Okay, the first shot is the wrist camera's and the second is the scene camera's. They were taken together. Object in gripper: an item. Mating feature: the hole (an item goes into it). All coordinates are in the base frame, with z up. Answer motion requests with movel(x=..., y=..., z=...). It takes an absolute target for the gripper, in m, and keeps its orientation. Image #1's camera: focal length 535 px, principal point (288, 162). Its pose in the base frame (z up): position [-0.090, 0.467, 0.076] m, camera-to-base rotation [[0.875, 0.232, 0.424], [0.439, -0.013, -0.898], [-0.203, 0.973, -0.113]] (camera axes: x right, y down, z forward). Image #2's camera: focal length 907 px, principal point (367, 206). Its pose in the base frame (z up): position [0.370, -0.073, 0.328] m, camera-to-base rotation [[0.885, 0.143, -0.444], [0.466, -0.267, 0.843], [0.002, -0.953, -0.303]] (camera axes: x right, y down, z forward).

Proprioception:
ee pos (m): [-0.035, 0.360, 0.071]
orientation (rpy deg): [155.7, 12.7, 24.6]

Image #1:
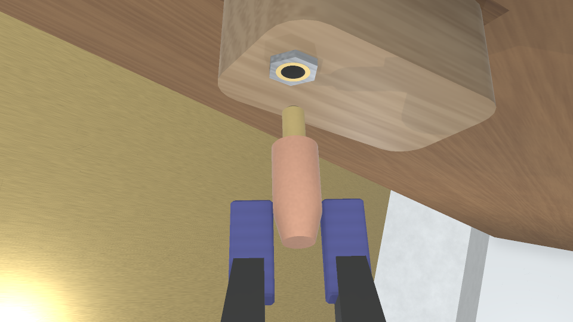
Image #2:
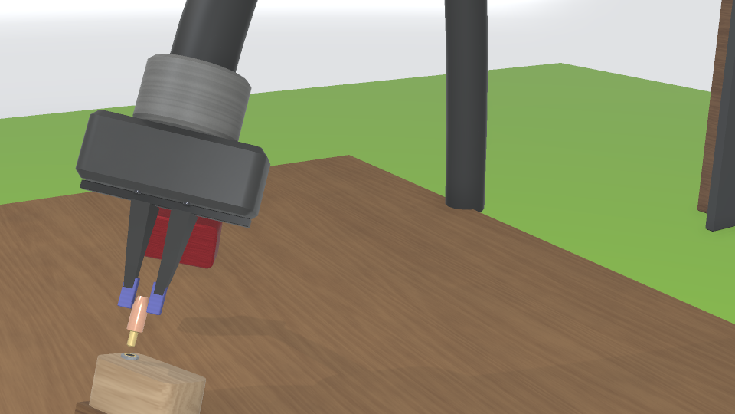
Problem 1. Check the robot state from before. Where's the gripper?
[-0.035, 0.360, 0.071]

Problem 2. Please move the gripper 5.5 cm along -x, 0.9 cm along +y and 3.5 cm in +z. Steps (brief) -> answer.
Now at [-0.035, 0.360, 0.071]
Move by [-0.055, 0.009, 0.035]
x: -0.035 - 0.055 = -0.090
y: 0.360 + 0.009 = 0.369
z: 0.071 + 0.035 = 0.106
Final answer: movel(x=-0.090, y=0.369, z=0.106)
